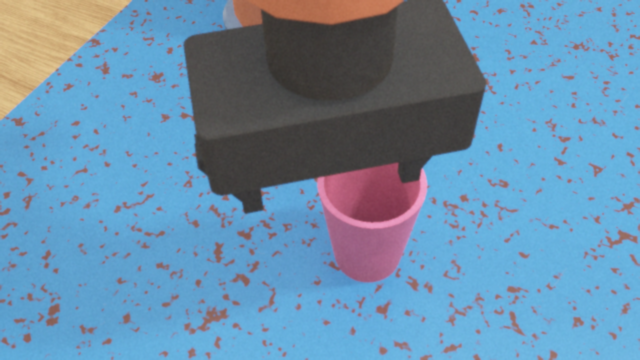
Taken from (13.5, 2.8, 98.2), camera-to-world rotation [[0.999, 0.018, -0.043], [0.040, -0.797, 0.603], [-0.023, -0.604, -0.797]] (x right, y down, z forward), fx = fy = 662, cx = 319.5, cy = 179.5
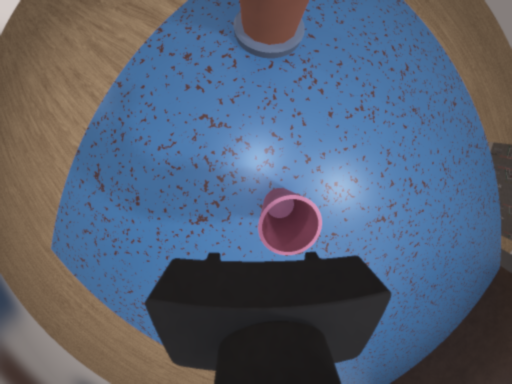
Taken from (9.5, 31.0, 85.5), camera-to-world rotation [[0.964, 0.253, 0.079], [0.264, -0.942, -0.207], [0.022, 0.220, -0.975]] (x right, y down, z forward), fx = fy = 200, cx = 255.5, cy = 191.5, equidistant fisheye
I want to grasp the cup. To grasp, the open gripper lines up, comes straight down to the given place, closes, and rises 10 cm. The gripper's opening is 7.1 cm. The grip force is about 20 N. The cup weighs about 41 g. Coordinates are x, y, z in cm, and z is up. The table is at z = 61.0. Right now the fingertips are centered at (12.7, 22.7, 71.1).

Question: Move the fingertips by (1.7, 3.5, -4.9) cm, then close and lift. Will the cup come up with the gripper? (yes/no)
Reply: yes

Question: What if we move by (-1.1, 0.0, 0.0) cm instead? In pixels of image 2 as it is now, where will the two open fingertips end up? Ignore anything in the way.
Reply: (207, 253) and (292, 254)

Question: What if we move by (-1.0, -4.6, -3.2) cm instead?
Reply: (207, 273) and (273, 275)

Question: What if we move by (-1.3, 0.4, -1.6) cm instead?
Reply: (210, 240) and (289, 240)

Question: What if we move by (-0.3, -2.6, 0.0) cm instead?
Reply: (211, 279) and (290, 279)
